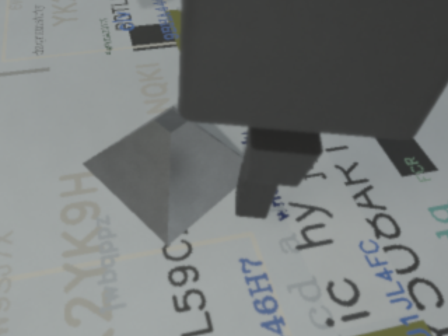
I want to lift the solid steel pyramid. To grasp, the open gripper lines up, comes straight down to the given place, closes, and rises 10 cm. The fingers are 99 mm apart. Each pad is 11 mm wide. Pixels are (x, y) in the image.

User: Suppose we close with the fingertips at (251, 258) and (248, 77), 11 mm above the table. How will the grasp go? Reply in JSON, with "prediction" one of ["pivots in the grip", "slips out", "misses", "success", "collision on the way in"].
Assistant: {"prediction": "misses"}
